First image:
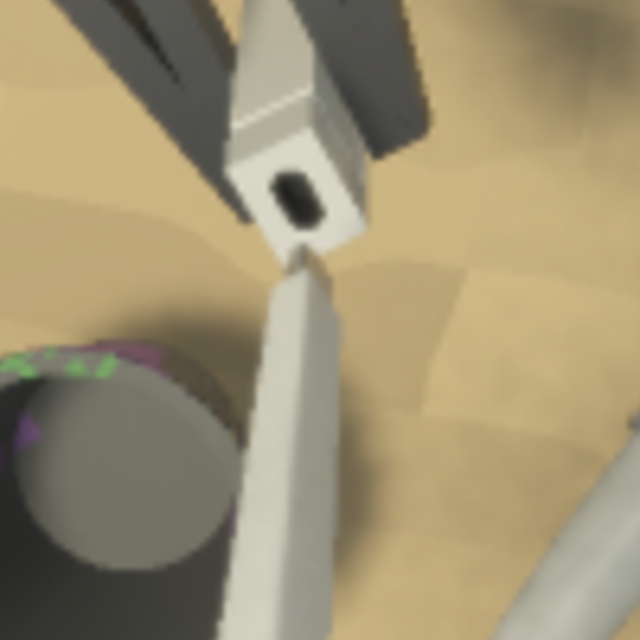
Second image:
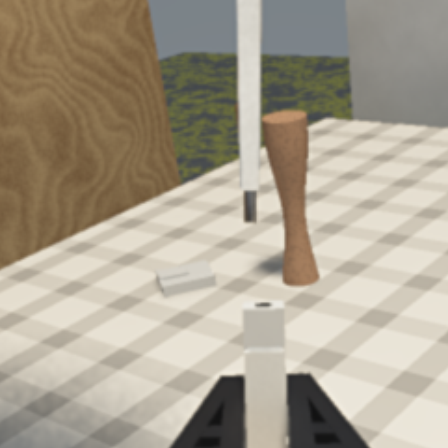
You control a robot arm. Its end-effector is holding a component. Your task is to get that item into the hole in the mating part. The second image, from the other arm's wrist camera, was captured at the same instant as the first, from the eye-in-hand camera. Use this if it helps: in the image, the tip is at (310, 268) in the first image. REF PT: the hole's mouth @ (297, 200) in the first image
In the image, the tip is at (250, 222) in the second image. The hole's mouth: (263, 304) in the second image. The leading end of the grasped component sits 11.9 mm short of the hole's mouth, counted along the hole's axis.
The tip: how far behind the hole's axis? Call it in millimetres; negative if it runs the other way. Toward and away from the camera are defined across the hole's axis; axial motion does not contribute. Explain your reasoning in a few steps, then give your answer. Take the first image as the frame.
The first image: tip at (310, 268), hole at (297, 200)
The second image: tip at (250, 222), hole at (263, 304)
Let g be the gap along the axis, d the offset away from the first image's camera, and s the offset to the right in the first image
s ≈ 1.0 mm
In the first image it looks 3.9 mm out along the axis: 0.43 g + 0.9 d - 0.01 s = 3.9
In the second image it looks 11.7 mm out along the axis: 0.99 g + 0.12 d + 0.07 s = 11.7
Solving: g = 11.9 mm, d = -1.3 mm
Answer: -1.3
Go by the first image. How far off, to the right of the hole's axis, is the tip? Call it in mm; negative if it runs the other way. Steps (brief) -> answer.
Tip at (310, 268), hole at (297, 200)
Gap along the axis ≈ 11.9 mm
Pushed straight in, it lands at (314, 181)
Its miss has a component of 15.5 px to the right
Scale that way ≈ 15.86 px/mm
Offset = 15.5 / 15.86 = 1.0 mm
Answer: 1.0
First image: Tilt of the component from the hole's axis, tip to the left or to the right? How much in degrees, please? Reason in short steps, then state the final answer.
Tip at (310, 268)
30 mm back along its center line: (285, 545)
If it were straight, that would be at (299, 538)
The difference has a component of 13.2 px to the left
At about 19.49 px/mm, that's 13.2 / 19.49 = 0.7 mm
Its rear end leans asin(0.7 / 30) = 1° that way, so its tip points to the right
Answer: Right, 1°
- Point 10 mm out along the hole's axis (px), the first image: (293, 273)
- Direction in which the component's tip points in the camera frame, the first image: [0.03, -0.63, 0.78]
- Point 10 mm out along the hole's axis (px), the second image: (261, 235)
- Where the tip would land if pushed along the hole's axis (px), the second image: (252, 305)
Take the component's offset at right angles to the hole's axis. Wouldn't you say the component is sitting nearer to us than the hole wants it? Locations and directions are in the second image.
Yes
